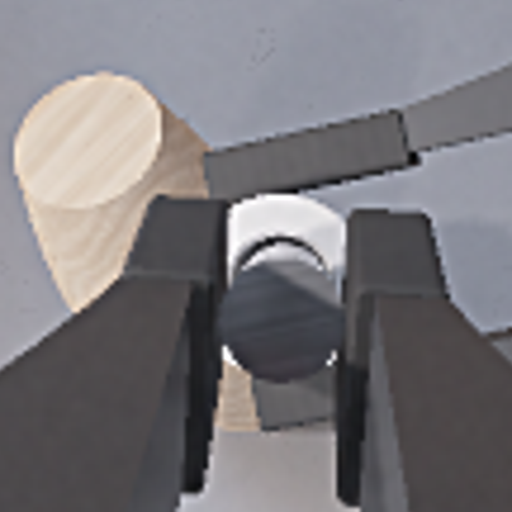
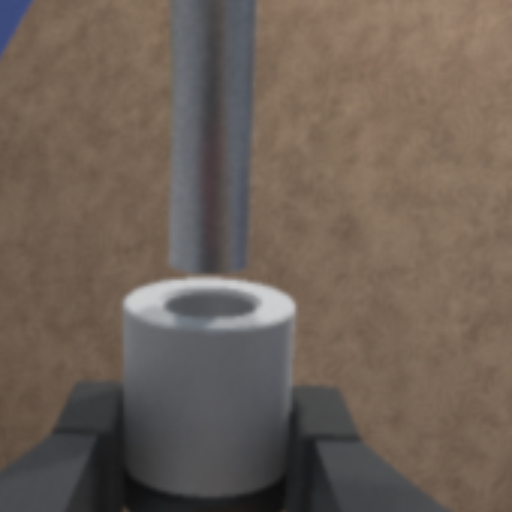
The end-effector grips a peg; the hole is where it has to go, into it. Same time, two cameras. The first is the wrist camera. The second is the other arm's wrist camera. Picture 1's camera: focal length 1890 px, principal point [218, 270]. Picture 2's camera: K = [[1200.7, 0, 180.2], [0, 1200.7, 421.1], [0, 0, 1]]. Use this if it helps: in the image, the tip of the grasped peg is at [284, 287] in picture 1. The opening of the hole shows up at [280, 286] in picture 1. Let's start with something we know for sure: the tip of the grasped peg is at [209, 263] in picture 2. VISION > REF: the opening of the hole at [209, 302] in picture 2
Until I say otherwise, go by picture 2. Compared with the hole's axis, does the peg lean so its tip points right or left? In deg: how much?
0 degrees
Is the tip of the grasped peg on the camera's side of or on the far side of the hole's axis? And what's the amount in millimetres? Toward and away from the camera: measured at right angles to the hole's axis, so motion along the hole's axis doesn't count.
camera's side, 0.5 mm
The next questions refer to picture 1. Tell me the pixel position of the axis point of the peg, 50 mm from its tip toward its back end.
[282, 306]
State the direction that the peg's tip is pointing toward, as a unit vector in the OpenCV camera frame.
[0.04, -0.03, 1.00]
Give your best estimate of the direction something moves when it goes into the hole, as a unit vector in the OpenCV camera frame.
[0.04, -0.02, 1.00]
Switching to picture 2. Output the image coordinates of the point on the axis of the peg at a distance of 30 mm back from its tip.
[213, 35]
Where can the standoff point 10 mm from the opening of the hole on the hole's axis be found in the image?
[211, 231]
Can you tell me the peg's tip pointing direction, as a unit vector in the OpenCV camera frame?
[-0.01, 0.92, 0.39]
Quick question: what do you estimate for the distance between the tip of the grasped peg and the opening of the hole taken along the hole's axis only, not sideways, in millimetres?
5.7 mm
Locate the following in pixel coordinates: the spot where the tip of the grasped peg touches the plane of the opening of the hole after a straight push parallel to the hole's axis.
[208, 302]
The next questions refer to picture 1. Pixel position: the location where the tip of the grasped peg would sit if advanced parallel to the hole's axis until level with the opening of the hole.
[284, 286]
